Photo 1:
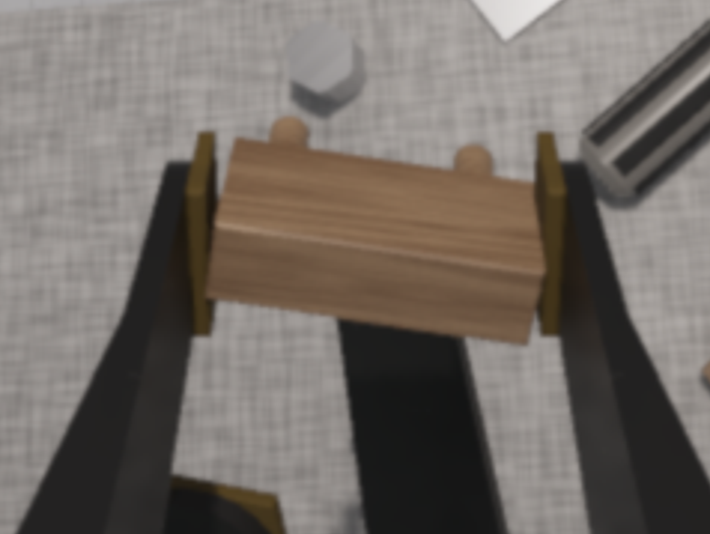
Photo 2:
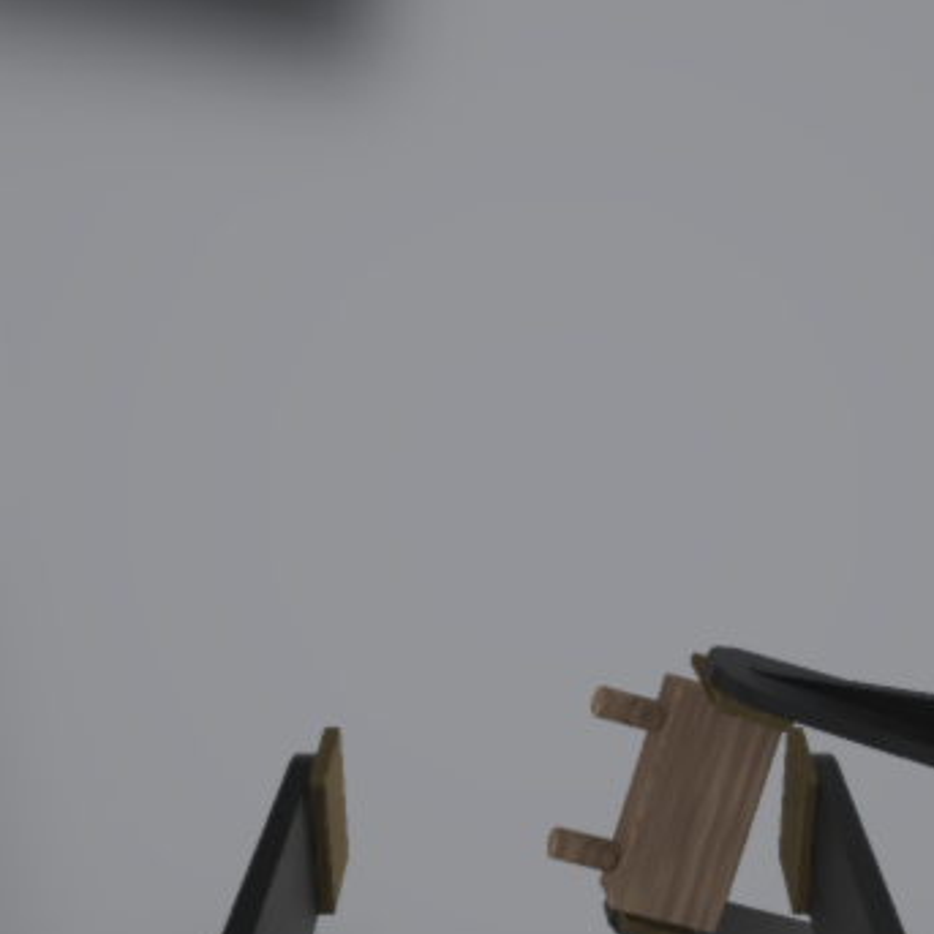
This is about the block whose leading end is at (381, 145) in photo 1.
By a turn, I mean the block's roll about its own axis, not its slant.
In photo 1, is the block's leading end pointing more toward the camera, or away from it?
Away
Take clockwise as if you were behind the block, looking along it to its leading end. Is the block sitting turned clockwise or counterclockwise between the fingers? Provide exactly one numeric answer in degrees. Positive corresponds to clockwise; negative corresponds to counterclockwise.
+9
